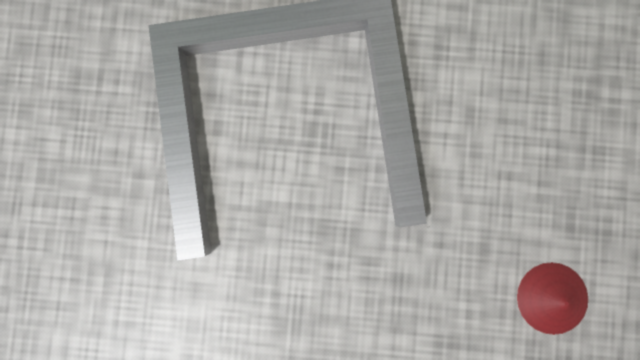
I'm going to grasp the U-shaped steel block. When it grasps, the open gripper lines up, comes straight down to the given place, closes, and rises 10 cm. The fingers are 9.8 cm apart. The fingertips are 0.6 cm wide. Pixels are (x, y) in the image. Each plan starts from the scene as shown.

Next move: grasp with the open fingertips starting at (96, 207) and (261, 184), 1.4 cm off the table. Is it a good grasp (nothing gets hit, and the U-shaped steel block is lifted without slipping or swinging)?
No.

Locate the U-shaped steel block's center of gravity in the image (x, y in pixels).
(282, 96)

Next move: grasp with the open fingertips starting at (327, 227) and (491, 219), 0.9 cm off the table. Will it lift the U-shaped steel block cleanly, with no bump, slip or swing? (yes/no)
no
